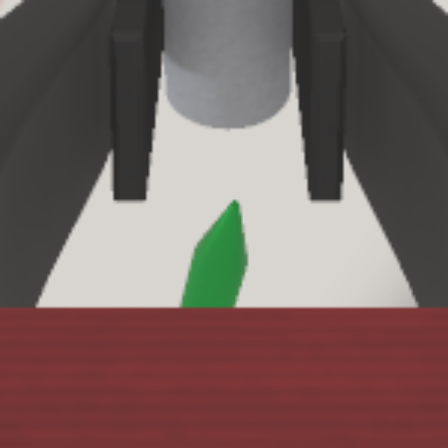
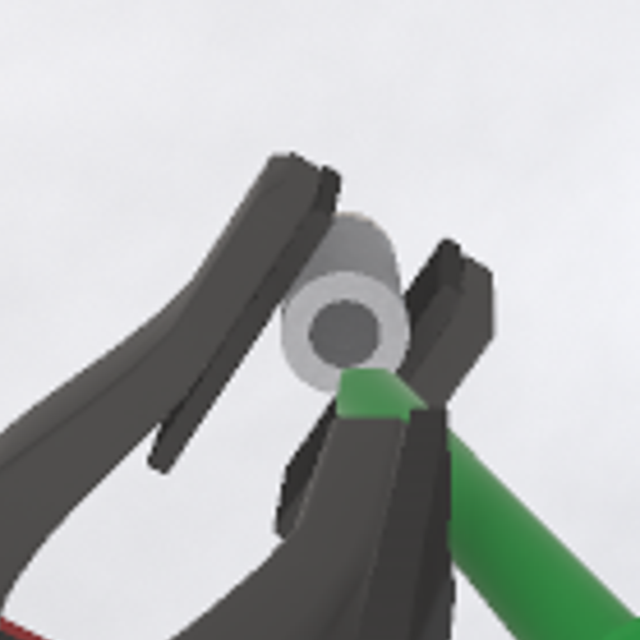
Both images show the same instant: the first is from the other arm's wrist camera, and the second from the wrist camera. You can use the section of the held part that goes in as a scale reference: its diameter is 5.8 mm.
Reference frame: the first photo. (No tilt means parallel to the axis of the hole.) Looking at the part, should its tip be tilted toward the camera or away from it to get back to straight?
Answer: away

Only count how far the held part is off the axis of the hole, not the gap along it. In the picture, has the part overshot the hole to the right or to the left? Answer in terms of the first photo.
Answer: It has overshot to the right.

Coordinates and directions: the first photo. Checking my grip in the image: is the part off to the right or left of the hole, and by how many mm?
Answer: Right, 0.8 mm

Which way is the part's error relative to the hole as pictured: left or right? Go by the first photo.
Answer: Right

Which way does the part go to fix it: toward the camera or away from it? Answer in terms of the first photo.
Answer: Toward the camera, 0.9 mm.

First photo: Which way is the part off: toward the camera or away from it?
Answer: Away from the camera, 0.9 mm.

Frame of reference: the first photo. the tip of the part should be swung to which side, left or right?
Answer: left
